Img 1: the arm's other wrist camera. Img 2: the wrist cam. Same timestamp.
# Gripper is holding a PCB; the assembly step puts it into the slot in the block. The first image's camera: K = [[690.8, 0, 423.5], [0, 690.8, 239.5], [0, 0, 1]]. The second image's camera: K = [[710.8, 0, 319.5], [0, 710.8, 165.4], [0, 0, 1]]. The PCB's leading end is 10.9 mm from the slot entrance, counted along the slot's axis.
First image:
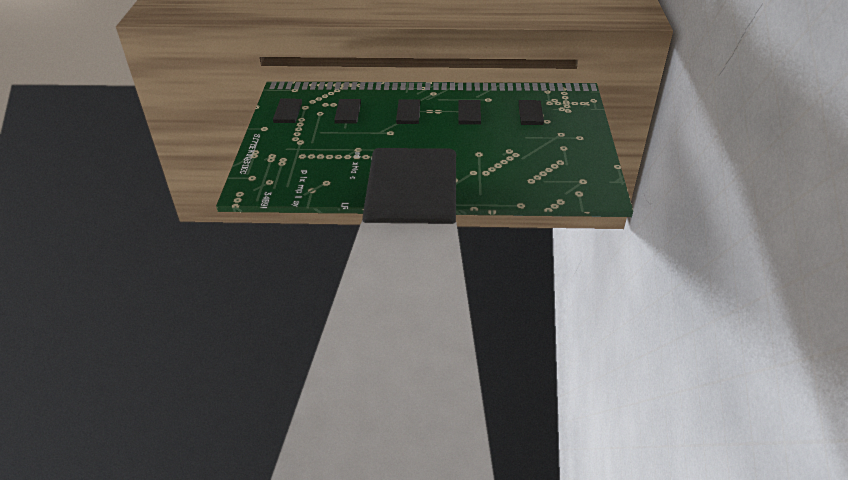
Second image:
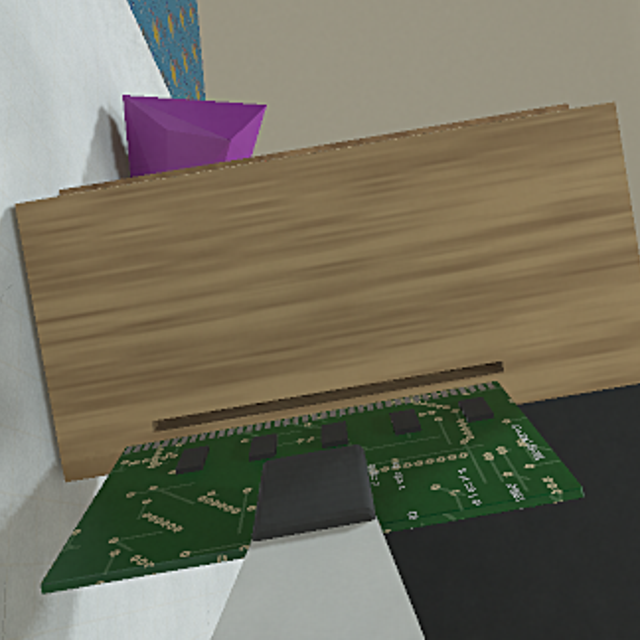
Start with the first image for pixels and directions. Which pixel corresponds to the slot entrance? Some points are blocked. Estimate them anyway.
(417, 62)

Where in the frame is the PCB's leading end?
(430, 84)

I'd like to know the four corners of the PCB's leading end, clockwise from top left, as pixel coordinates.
(274, 80), (589, 82), (588, 88), (275, 86)

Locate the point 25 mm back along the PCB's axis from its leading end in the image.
(426, 142)

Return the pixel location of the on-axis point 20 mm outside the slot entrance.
(413, 104)

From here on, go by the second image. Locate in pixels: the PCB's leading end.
(312, 417)

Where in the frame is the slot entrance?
(328, 396)

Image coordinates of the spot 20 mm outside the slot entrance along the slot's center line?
(330, 430)

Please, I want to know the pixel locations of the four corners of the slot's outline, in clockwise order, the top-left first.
(155, 420), (498, 361), (499, 372), (157, 431)

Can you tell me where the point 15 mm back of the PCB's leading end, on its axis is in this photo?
(312, 446)

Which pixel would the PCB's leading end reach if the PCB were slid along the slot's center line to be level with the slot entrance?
(312, 399)

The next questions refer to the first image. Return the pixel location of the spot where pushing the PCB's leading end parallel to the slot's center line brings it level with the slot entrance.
(431, 63)

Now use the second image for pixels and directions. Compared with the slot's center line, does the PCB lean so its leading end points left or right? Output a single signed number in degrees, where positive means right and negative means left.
0

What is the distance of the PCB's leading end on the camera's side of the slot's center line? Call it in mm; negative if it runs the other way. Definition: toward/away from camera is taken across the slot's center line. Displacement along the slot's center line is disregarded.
-0.5

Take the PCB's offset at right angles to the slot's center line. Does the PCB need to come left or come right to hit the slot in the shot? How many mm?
Right, 3.6 mm

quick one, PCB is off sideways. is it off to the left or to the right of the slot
to the left

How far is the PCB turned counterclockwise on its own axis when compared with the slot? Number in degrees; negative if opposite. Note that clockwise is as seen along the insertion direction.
0
